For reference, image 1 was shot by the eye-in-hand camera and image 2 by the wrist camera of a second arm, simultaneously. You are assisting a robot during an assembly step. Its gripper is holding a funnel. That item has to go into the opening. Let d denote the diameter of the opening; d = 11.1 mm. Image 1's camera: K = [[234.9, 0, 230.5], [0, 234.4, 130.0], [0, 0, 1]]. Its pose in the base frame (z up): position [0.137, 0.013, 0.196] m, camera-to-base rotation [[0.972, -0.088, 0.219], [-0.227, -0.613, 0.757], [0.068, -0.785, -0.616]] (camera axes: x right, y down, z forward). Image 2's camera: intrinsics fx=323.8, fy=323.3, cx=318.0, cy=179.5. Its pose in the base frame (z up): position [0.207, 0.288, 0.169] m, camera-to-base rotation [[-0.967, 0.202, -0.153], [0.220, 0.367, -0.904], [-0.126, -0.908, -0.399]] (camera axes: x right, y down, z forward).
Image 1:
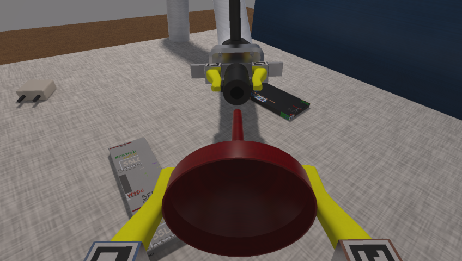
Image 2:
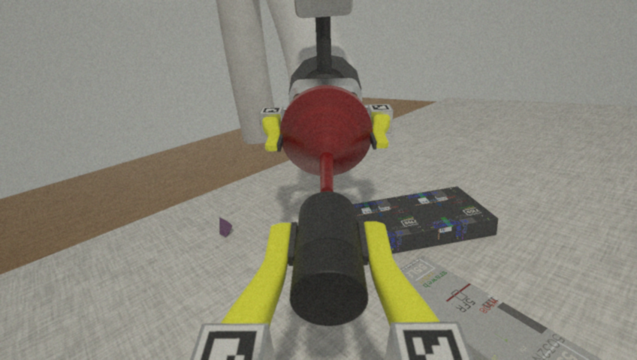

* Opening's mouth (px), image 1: (236, 93)
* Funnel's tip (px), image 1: (237, 112)
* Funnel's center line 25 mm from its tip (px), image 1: (237, 131)
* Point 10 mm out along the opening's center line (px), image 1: (237, 98)
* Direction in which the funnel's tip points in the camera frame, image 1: [0.02, -0.55, 0.83]
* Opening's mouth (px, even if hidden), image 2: (327, 215)
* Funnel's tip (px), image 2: (326, 192)
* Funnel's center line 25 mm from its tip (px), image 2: (326, 169)
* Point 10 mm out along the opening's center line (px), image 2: (327, 201)
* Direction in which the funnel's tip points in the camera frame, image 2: [-0.02, 0.47, -0.88]
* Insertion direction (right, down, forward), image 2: [-0.01, 0.48, -0.88]
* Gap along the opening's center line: 2.53 cm
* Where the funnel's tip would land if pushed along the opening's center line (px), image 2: (327, 223)
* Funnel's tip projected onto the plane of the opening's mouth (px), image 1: (237, 98)
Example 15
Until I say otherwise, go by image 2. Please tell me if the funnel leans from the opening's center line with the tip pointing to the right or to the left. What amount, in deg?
0°
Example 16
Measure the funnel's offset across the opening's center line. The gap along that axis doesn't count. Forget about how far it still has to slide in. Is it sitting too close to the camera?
No
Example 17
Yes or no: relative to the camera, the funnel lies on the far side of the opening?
Yes
